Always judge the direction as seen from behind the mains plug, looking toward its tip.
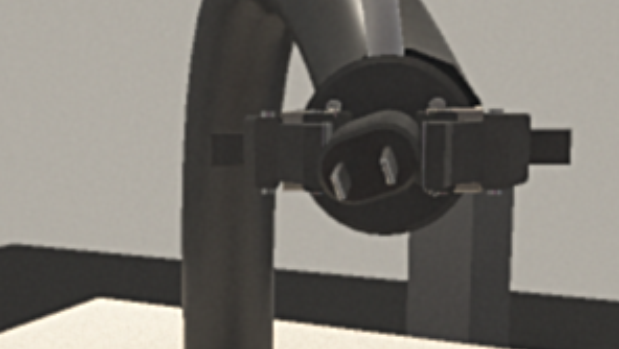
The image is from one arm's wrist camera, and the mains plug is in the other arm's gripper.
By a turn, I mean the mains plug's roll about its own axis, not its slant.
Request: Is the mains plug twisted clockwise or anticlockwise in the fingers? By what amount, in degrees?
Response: clockwise, 18.4°

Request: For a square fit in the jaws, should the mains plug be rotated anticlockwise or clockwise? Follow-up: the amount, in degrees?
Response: anticlockwise, 18.4°
